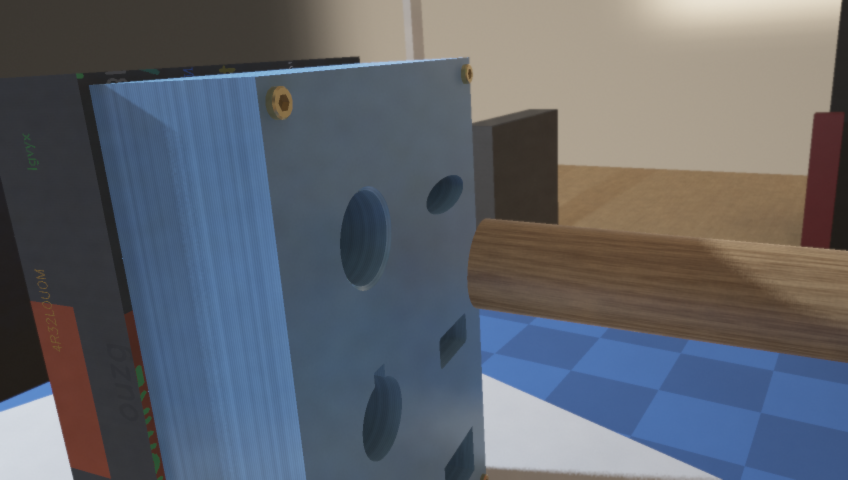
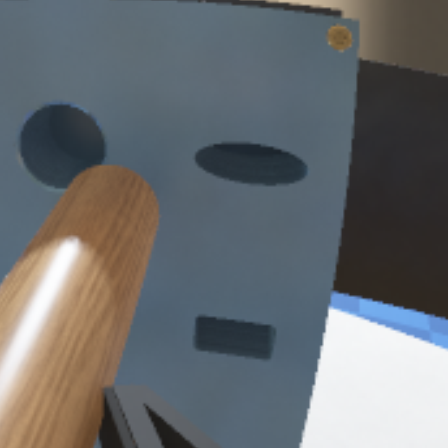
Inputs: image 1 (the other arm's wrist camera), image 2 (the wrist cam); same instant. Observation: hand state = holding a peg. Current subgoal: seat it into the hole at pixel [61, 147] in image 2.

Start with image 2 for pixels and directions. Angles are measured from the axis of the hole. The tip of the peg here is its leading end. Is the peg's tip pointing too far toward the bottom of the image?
No
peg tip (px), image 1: (482, 263)
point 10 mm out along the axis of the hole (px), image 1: (402, 240)
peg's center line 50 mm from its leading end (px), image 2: (74, 291)
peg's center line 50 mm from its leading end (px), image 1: (678, 286)
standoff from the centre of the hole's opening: 25 mm
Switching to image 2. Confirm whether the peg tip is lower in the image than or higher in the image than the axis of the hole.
lower
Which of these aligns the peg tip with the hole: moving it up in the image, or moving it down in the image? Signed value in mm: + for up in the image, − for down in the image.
+9
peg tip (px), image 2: (111, 211)
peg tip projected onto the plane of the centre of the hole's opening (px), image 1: (400, 257)
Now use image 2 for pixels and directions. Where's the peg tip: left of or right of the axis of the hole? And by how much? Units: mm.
right, 19 mm
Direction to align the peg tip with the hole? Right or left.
left
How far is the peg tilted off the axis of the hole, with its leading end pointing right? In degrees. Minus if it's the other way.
0
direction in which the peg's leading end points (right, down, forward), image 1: [-0.92, -0.10, 0.39]
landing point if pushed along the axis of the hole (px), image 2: (123, 188)
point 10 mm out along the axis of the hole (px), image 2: (53, 154)
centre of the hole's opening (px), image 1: (367, 238)
